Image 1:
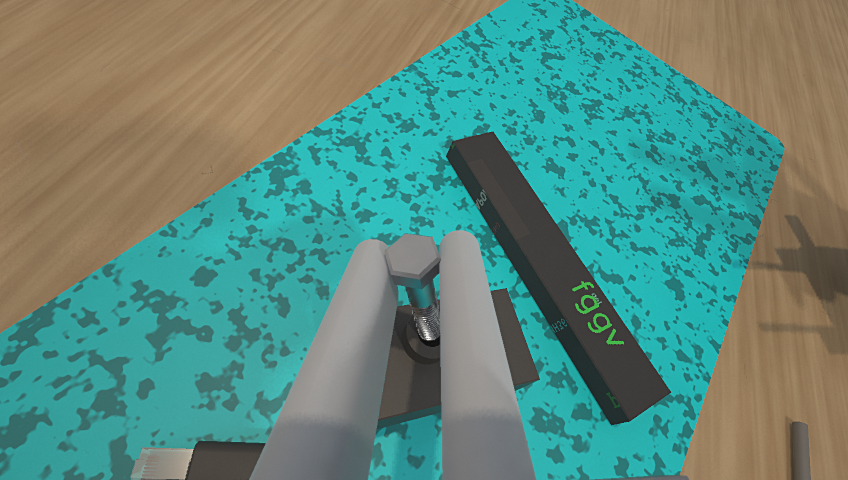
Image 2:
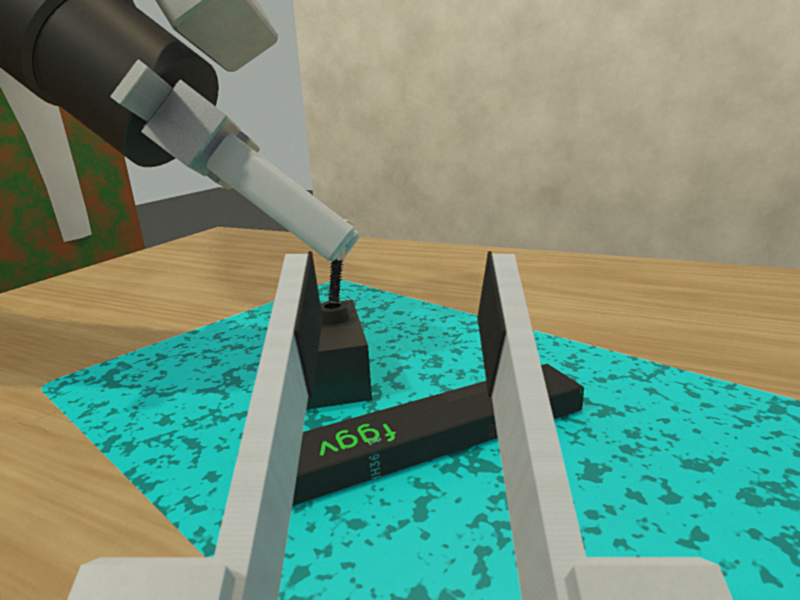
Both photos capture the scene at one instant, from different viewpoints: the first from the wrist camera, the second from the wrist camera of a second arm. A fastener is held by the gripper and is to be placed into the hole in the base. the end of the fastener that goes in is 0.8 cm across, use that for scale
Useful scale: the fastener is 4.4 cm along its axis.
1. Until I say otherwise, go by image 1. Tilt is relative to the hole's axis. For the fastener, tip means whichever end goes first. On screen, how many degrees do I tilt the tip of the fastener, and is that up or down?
6°, up
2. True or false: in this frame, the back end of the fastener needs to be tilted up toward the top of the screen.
False
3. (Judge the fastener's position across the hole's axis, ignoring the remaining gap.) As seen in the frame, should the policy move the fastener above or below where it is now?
Below
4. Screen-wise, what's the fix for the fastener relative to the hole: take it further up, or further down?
Take it further down on the screen.
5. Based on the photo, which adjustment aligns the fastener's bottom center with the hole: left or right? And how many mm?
Right, 0.7 mm
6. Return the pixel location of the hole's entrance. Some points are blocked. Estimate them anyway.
[431, 333]
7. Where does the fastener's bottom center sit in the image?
[430, 329]
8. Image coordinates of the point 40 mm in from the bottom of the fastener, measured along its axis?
[413, 262]
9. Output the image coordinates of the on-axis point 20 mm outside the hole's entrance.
[449, 311]
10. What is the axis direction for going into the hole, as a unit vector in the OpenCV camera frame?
[-0.24, 0.48, 0.84]
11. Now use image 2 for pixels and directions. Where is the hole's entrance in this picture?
[332, 305]
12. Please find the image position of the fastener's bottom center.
[333, 302]
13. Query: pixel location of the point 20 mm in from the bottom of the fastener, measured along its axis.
[336, 265]
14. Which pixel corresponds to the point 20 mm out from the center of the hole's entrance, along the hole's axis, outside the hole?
[328, 269]
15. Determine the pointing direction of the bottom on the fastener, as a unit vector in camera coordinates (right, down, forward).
[-0.08, 1.00, 0.02]
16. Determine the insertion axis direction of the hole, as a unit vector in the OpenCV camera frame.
[0.04, 0.93, 0.36]
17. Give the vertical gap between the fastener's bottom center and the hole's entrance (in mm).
1.5 mm
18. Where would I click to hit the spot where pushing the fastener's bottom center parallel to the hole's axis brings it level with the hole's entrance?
[333, 305]
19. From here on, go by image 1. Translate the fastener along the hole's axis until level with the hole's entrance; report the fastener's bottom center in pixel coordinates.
[429, 331]
